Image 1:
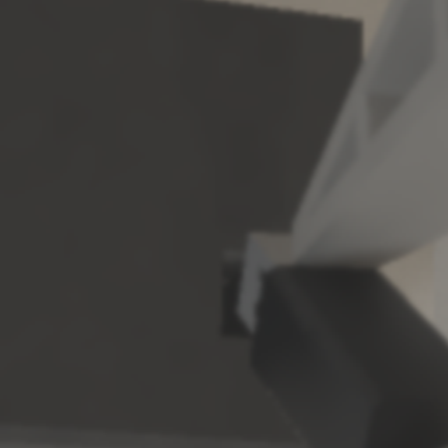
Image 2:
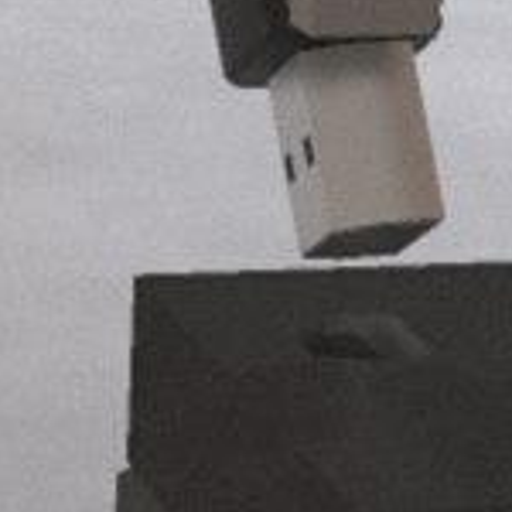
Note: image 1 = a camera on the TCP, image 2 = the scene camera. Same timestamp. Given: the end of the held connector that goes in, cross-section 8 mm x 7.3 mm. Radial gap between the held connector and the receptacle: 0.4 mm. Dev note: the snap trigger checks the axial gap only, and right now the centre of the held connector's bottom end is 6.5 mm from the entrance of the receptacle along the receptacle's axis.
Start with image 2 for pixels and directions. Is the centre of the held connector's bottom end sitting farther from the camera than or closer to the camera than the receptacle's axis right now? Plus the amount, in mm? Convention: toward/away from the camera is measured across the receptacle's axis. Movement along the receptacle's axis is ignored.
closer, 0.8 mm
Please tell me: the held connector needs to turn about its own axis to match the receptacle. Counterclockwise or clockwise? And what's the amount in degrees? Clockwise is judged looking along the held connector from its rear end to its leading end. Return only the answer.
clockwise, 3 degrees
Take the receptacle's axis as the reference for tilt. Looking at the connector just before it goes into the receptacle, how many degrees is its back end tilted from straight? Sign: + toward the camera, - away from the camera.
-30°
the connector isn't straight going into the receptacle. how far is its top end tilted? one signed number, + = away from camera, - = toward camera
+30°
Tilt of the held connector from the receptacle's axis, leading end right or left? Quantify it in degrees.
right, 14 degrees
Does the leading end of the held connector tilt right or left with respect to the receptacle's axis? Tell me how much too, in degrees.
right, 14 degrees
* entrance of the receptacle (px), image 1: (260, 296)
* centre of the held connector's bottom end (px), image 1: (278, 273)
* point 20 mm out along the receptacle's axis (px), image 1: (324, 250)
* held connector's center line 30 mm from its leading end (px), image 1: (383, 402)
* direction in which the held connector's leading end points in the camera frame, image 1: [-0.27, -0.54, 0.80]
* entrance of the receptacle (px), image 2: (356, 337)
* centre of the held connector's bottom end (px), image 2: (369, 243)
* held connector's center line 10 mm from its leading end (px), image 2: (340, 90)
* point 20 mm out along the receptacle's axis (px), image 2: (377, 28)
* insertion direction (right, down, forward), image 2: [-0.10, 0.92, 0.38]
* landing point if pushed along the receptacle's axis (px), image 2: (363, 341)
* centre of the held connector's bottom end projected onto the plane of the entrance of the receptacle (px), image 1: (259, 287)
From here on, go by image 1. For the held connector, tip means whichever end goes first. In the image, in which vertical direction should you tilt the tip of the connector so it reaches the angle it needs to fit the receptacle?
Down
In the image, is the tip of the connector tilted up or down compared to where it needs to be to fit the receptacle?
up
